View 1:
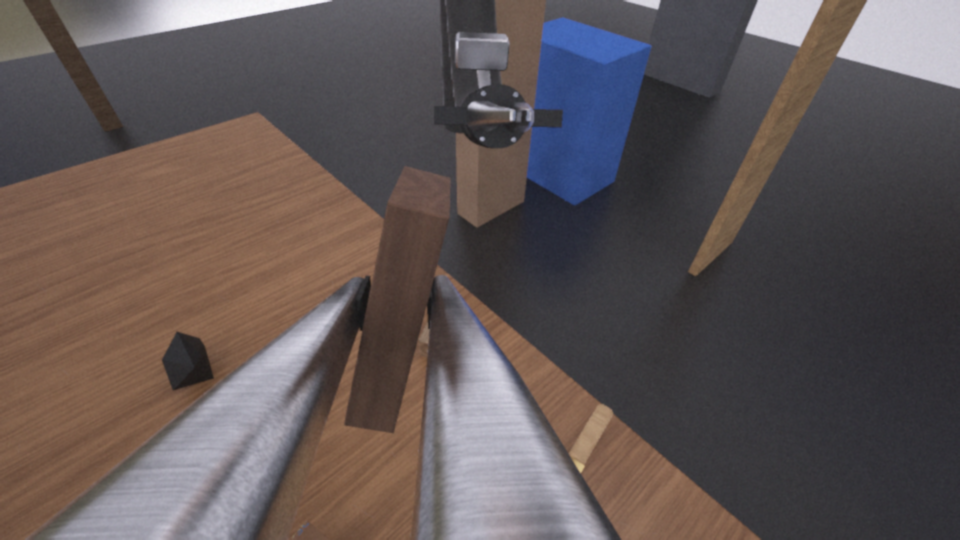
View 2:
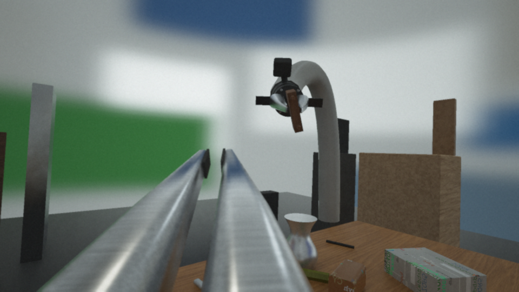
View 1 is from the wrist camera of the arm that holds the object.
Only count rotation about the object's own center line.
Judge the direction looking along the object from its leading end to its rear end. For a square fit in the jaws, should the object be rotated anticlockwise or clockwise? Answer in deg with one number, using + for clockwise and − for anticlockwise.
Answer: 15
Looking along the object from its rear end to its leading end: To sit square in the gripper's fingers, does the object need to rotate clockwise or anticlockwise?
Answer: Anticlockwise
